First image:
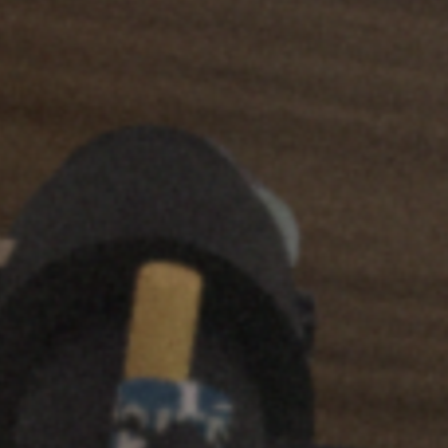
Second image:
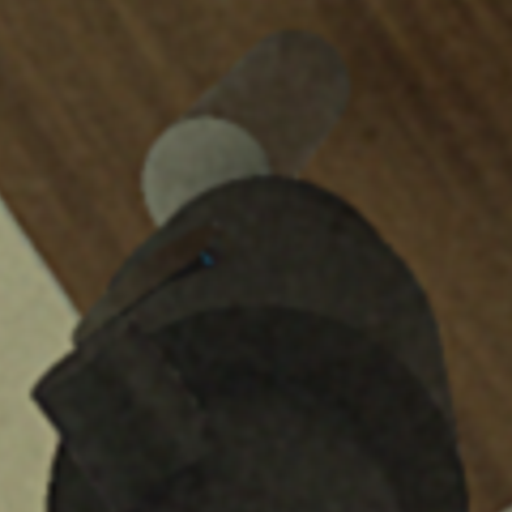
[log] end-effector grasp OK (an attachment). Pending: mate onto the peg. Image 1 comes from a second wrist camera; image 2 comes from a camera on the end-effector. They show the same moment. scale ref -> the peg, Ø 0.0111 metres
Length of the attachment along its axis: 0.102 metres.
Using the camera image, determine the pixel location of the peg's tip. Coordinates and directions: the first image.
(245, 242)

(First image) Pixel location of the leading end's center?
(147, 235)

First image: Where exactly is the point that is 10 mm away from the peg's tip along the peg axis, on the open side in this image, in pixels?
(261, 262)

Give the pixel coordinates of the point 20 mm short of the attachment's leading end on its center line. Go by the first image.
(144, 306)

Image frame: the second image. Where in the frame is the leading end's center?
(267, 310)

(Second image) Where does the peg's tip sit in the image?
(207, 184)

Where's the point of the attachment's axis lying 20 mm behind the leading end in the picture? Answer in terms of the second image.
(263, 394)

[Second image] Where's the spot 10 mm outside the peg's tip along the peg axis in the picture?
(180, 215)

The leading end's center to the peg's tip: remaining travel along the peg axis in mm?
4.4 mm

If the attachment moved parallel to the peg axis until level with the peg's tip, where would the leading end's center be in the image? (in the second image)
(278, 294)

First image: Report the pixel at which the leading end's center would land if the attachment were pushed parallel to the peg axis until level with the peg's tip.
(142, 227)

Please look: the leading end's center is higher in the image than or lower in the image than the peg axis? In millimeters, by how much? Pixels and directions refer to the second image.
8.9 mm lower

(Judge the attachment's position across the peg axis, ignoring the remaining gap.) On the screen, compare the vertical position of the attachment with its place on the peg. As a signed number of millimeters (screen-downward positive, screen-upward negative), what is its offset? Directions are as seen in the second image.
+8.9 mm

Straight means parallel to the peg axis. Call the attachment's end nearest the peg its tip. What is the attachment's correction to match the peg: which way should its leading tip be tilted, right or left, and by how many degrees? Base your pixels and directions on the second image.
Right, 10 degrees

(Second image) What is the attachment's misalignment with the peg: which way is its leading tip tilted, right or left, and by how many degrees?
Left, 10 degrees

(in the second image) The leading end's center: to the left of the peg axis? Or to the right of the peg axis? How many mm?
6.0 mm right

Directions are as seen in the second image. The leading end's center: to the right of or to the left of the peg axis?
Right
